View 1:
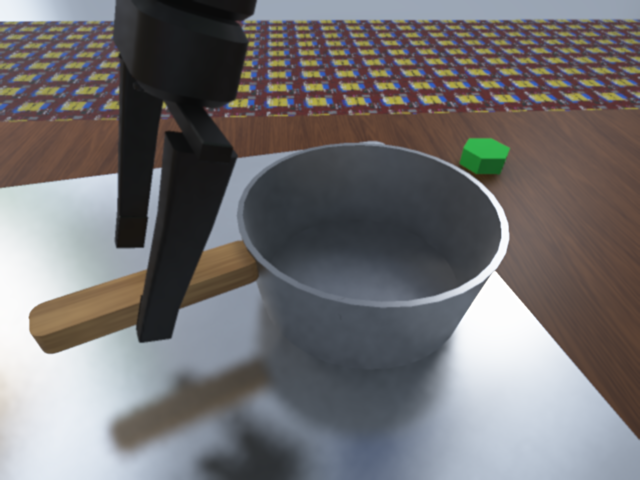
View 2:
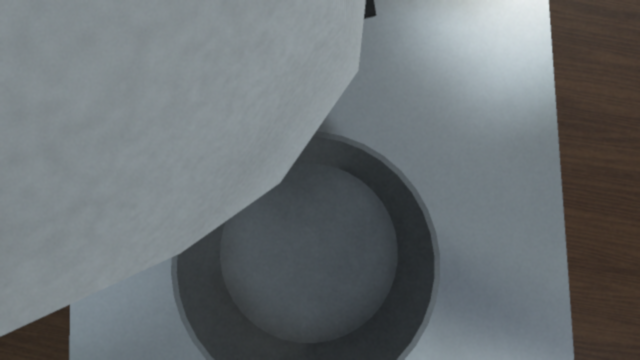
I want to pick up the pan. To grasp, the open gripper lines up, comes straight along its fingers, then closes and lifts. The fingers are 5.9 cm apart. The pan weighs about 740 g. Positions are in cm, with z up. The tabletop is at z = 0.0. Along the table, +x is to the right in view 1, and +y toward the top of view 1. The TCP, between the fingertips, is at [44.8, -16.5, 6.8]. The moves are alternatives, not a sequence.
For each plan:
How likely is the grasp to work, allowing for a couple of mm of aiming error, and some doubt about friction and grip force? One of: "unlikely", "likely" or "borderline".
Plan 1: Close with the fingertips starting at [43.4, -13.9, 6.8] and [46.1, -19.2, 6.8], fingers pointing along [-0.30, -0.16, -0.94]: unlikely
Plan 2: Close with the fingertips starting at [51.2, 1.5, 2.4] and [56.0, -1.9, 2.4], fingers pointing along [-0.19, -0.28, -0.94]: unlikely
